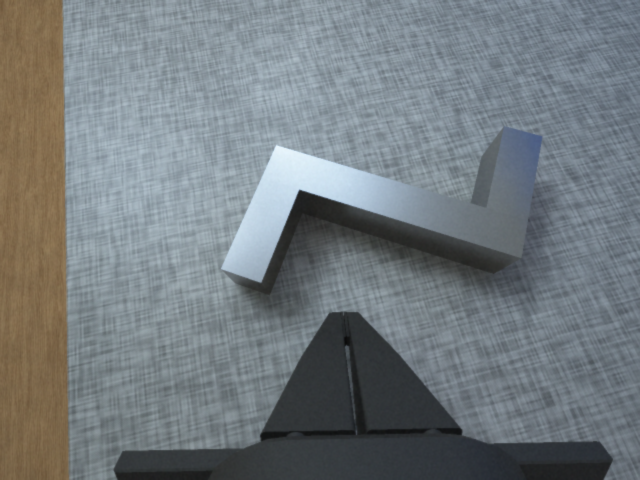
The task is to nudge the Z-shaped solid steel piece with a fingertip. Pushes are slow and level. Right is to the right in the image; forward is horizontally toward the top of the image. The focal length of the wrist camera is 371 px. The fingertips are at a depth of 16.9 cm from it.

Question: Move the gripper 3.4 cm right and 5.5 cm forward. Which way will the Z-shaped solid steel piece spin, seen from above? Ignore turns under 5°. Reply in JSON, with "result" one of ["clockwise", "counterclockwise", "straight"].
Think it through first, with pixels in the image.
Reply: The push goes from [343, 316] to [408, 205].
In the image, it goes mostly up.
The center of mass is at [386, 210].
The push's line passes right of the center of mass.
Pushing up, right of the center of mass, turns it counterclockwise.
Answer: {"result": "counterclockwise"}

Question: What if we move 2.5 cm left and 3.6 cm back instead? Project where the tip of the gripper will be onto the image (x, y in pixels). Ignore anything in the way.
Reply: [285, 402]

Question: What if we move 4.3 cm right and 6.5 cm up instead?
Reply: [504, 284]

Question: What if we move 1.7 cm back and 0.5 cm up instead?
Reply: [345, 355]

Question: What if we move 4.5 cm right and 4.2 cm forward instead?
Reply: [432, 230]

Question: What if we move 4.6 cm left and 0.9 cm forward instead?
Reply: [244, 296]

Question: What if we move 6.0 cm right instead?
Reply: [475, 316]

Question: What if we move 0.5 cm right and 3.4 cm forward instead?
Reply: [351, 245]
